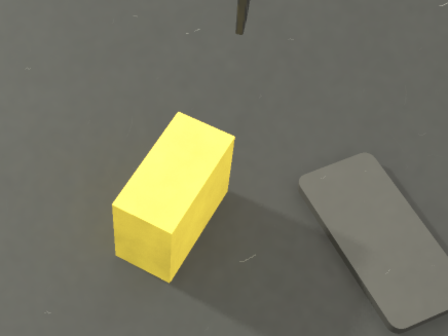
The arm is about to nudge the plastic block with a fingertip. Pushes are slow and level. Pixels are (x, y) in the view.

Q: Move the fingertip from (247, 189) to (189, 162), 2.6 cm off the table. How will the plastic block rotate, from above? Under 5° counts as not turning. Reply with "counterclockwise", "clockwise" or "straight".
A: counterclockwise
